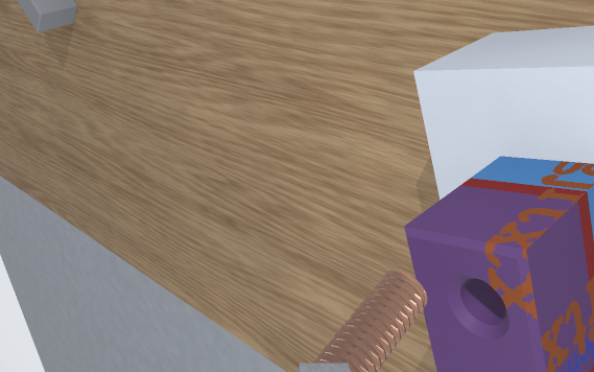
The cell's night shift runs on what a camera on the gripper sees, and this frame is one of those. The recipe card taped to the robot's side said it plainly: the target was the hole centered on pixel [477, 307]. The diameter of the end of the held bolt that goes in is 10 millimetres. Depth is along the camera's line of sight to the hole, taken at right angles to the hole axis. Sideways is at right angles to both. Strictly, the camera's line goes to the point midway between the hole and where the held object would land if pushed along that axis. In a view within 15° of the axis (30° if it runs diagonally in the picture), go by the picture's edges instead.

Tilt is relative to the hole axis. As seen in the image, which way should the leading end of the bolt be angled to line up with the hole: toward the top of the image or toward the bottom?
bottom
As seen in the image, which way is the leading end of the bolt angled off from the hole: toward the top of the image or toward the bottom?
top
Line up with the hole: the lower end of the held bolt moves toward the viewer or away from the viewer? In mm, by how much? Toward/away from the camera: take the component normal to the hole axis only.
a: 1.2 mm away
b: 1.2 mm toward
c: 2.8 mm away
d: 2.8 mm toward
d
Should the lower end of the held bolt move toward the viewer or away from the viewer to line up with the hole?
Toward
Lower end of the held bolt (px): [406, 287]
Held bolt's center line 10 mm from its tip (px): [378, 325]
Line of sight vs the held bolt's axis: 58 degrees
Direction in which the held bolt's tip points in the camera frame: [0.56, -0.53, 0.63]
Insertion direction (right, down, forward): [0.66, -0.36, 0.66]
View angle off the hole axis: 50 degrees
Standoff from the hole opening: 7.7 mm
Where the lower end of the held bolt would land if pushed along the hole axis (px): [430, 267]
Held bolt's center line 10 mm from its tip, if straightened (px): [372, 316]
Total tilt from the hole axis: 11 degrees
